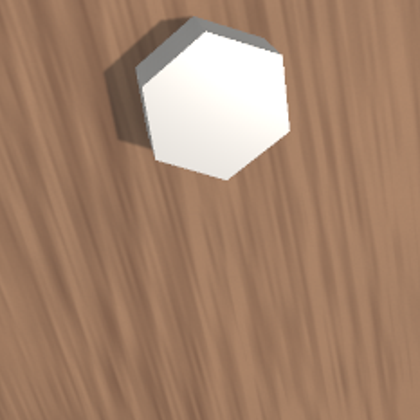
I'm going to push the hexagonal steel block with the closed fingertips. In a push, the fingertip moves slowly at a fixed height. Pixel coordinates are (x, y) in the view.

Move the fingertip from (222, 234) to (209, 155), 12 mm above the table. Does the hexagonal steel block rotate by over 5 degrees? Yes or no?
No
